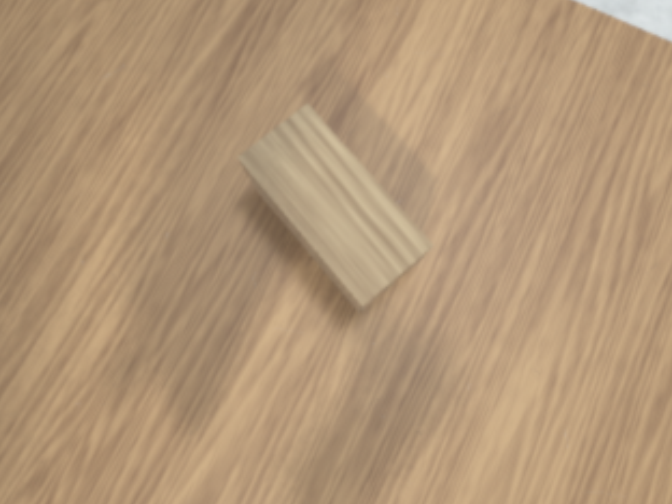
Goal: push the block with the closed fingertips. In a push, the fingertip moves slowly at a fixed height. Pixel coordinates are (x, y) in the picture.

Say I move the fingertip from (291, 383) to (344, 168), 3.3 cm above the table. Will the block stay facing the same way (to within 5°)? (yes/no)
no
